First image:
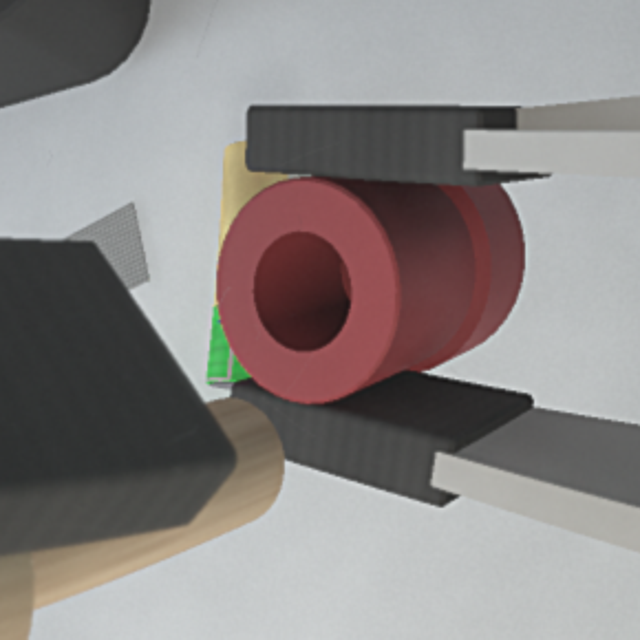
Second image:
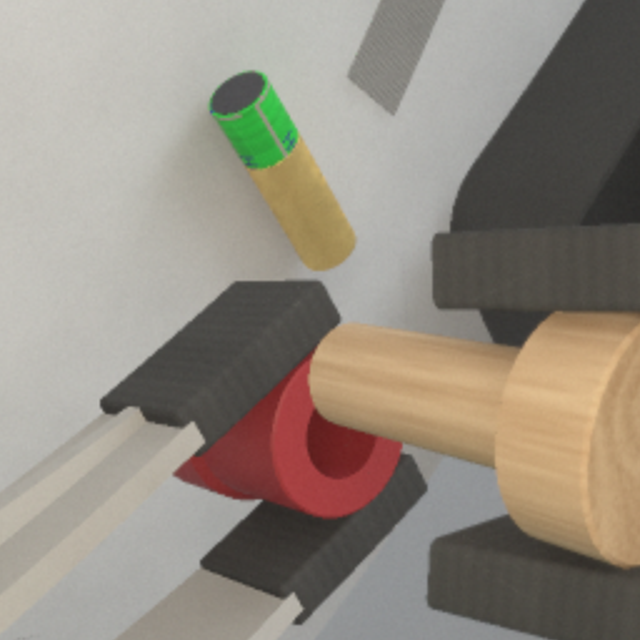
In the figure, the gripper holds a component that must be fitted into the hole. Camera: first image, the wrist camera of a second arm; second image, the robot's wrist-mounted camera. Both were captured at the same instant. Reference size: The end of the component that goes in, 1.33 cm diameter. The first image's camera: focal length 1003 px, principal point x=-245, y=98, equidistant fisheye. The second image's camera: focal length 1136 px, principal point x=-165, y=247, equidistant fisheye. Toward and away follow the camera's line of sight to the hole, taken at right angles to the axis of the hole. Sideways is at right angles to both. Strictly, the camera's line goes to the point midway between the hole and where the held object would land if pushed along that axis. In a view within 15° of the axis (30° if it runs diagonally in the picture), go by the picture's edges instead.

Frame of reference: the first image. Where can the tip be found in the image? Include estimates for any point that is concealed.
x=237, y=458

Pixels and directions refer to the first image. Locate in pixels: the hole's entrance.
x=301, y=292

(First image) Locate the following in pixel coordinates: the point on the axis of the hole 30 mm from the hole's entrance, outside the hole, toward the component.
x=126, y=333

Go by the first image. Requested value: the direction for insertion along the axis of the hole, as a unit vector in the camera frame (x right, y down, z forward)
[0.89, 0.01, 0.45]

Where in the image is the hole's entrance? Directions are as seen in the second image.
x=342, y=433

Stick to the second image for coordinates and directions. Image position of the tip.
x=343, y=372

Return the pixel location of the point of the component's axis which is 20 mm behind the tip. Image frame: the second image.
x=442, y=394

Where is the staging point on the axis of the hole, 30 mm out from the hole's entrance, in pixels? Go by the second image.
x=481, y=461

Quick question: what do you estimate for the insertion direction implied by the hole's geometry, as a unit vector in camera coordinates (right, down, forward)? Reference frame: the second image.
[-0.21, 0.02, 0.98]

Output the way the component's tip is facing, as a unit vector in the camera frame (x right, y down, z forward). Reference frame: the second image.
[-0.20, -0.03, 0.98]

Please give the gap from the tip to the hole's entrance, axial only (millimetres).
14 mm

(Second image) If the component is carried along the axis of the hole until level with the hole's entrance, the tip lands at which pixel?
x=283, y=364

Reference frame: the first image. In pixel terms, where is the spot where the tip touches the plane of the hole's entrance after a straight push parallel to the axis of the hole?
x=311, y=427

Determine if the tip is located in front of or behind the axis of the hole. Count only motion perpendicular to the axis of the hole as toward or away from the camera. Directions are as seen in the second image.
in front
